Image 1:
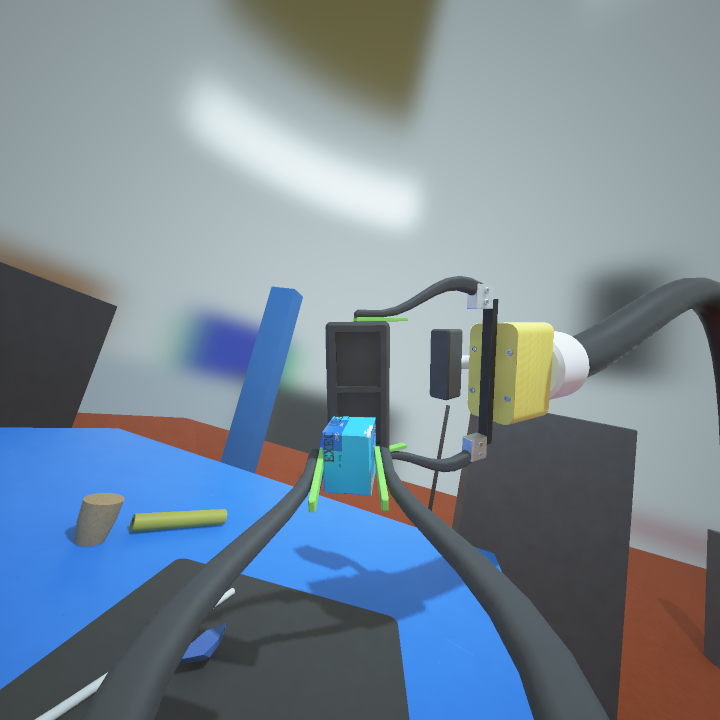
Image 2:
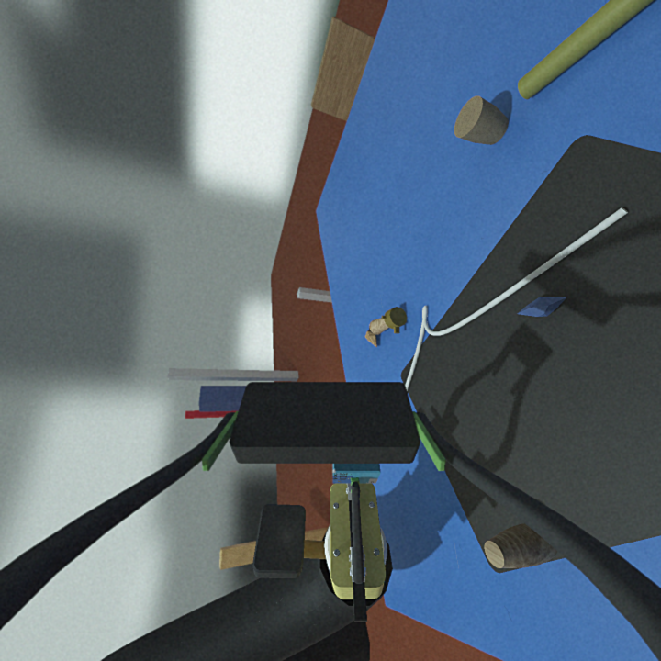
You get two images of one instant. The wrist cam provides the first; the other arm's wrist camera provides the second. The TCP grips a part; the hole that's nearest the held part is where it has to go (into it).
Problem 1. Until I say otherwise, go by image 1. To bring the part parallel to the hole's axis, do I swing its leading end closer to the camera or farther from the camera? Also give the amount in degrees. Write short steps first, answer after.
Leading end at [355, 442]
20 mm back along its center line: [347, 462]
If it were straight, that would be at [355, 462]
The difference has a component of 0.3 px closer to the camera
At about 2.33 px/mm, that's 0.3 / 2.33 = 0.1 mm
Its back end leans asin(0.1 / 20) = 0° that way
Final answer: 0°

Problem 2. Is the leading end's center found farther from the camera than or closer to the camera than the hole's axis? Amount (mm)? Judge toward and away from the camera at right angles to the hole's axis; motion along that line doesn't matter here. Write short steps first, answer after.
Image 1: leading end at [355, 442], hole at [358, 419]
Image 2: leading end at [355, 453], hole at [353, 430]
Let g be the gap along the axis, d the offset away from image 1's camera, and s the offset to the right in image 1
s ≈ -2.4 mm
In image 1 it looks 10.9 mm out along the axis: 0.32 g + 0.95 d + 0.02 s = 10.9
In image 2 it looks 11.9 mm out along the axis: 0.54 g - 0.11 d + 0.84 s = 11.9
Solving: g = 26.3 mm, d = 2.7 mm
Final answer: 2.7 mm farther

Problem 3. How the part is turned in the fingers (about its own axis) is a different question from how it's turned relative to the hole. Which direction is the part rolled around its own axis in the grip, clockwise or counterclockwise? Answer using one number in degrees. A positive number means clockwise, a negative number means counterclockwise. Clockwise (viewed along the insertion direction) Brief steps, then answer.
Across its leading end, its midline runs from [336, 442] to [374, 443]
Square in the fingers, that would run from [336, 442] to [374, 443]
So it's rolled about 0°
Final answer: 0

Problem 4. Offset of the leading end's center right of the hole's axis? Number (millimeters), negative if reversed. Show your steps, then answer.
Leading end at [355, 442], hole at [358, 419]
Gap along the axis ≈ 26.6 mm
Pushed straight in, it lands at [354, 423]
Its miss has a component of 4.2 px left
Scale that way ≈ 1.79 px/mm
Offset = 4.2 / 1.79 = 2.3 mm
Final answer: -2.3
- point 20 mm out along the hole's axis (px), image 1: [359, 432]
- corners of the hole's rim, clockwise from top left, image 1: [336, 392], [380, 392], [380, 444], [337, 445]
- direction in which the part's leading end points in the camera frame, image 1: [0.14, -0.12, 0.98]
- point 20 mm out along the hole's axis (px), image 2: [351, 451]
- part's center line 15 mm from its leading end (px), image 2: [354, 462]
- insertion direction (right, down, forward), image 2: [0.00, -0.79, -0.62]
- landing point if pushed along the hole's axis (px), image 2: [358, 426]

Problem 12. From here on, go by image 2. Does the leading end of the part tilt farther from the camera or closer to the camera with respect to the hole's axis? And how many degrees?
9° closer

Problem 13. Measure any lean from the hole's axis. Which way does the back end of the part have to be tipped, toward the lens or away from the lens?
Toward the lens

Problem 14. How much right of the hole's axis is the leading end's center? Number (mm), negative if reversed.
+2.4

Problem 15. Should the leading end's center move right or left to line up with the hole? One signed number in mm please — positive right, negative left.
-2.4
